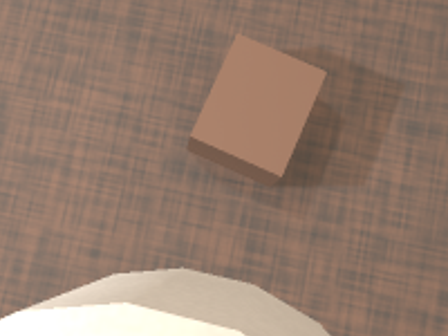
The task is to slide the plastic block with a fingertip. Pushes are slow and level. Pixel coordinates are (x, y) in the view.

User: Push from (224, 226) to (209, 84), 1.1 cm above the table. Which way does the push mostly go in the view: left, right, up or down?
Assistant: up

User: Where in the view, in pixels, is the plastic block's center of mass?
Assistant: (254, 112)

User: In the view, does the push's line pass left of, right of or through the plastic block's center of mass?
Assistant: Left of it

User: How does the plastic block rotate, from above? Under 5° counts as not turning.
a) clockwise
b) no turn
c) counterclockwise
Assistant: a
